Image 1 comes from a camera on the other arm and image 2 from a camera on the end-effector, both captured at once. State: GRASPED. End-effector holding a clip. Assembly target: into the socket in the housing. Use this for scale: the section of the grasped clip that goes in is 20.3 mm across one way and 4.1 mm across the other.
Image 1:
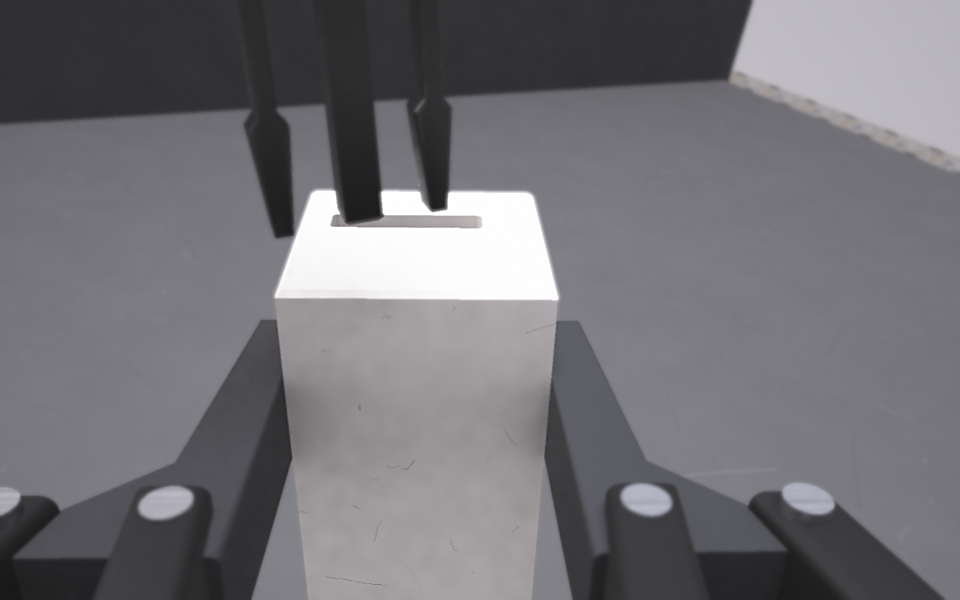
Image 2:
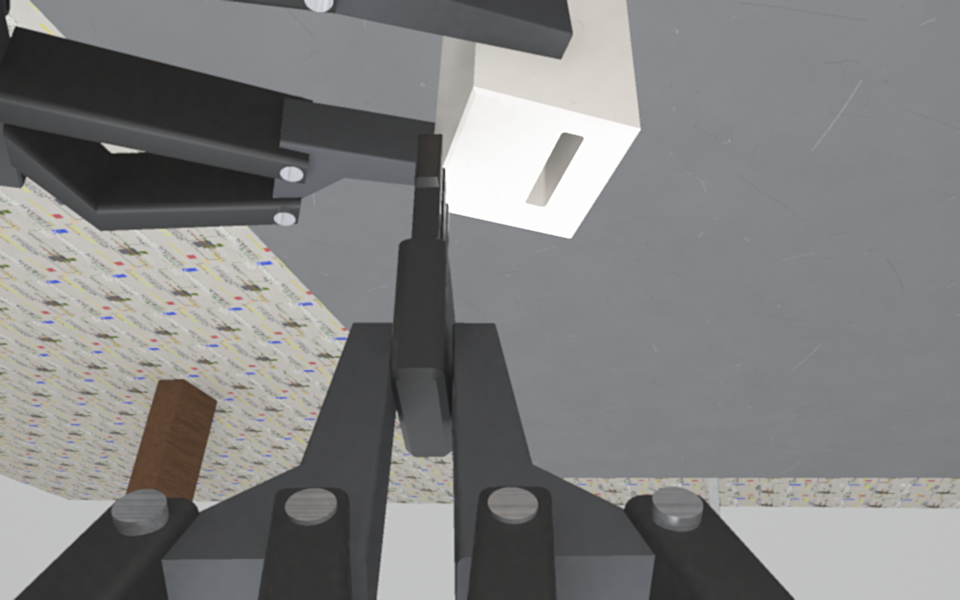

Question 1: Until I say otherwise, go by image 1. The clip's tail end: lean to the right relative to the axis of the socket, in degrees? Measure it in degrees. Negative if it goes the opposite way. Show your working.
Tip at (360, 217)
10 mm back along its center line: (351, 123)
If it were straight, that would be at (356, 123)
The difference has a component of 5.1 px to the left
At about 10.25 px/mm, that's 5.1 / 10.25 = 0.5 mm
Its tail end leans asin(0.5 / 10) = 3° that way, so its tip points to the right
So: -3
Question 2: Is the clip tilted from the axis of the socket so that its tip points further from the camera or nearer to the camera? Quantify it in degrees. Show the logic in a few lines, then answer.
Tip at (360, 217)
10 mm back along its center line: (351, 123)
If it were straight, that would be at (356, 123)
The difference has a component of 0.7 px further from the camera
At about 3.15 px/mm, that's 0.7 / 3.15 = 0.2 mm
Its tail end leans asin(0.2 / 10) = 1° that way, so its tip points nearer to the camera
So: nearer, 1°
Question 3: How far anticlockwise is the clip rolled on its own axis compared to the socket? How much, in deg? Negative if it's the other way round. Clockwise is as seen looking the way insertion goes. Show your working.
Across its tip, its midline runs from (272, 231) to (443, 203)
Matched to the socket, that would run from (272, 220) to (447, 213)
So it's rolled about 19° anticlockwise
So: 19
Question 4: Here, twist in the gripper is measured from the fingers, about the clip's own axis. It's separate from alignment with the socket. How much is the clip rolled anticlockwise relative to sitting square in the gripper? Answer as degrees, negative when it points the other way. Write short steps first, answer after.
Across its tip, its midline runs from (272, 231) to (443, 203)
Square in the fingers, that would run from (271, 229) to (444, 205)
So it's rolled about 4° anticlockwise
So: 4
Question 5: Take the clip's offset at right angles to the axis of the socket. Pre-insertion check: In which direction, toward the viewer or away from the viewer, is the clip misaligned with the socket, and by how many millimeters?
Toward the viewer, 23.1 mm
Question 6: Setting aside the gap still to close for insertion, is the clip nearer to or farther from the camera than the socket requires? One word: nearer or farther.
nearer
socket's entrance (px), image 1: (407, 221)
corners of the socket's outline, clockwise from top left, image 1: (332, 213), (482, 215), (483, 228), (328, 227)
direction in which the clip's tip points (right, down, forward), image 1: [0.02, 0.88, 0.48]
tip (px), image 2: (434, 174)
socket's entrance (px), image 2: (553, 171)
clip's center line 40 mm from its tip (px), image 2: (425, 374)
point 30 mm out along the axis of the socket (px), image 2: (556, 303)
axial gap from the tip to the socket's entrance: 11.0 mm
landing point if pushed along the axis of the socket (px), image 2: (438, 128)
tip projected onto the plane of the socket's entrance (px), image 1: (364, 307)
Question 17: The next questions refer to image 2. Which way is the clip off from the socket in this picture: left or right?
left
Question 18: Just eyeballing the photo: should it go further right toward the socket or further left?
It should go further right.
